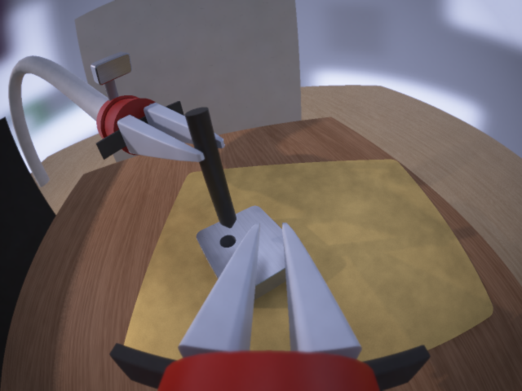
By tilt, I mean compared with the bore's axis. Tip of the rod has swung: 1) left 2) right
2
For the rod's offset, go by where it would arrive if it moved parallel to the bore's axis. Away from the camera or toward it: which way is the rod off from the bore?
toward
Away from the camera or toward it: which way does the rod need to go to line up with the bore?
away
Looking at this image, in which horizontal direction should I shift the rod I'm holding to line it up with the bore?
To the left.
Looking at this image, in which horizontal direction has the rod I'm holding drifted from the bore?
To the right.
